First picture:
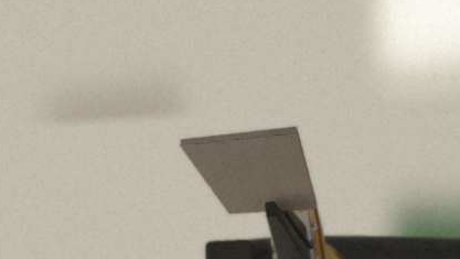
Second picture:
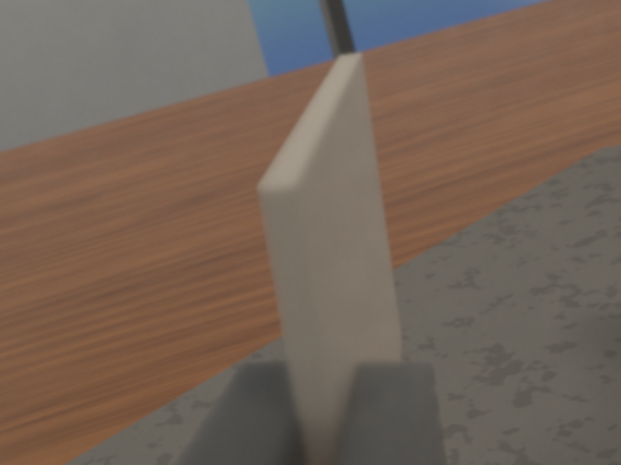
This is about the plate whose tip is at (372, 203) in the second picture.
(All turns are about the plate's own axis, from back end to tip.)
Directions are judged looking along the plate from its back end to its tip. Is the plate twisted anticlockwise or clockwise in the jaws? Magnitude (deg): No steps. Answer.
anticlockwise, 7°

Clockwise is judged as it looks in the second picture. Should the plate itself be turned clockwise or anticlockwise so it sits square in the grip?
clockwise

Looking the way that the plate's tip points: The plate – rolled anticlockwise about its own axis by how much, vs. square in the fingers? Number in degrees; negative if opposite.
7
